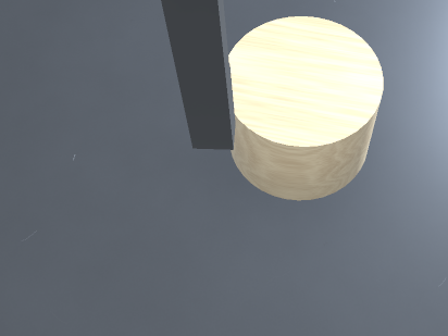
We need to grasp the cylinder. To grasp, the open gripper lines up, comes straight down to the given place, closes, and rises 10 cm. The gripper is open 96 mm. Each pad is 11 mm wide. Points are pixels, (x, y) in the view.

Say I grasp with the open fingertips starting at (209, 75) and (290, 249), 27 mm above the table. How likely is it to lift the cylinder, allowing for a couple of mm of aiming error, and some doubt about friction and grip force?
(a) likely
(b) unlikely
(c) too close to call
b
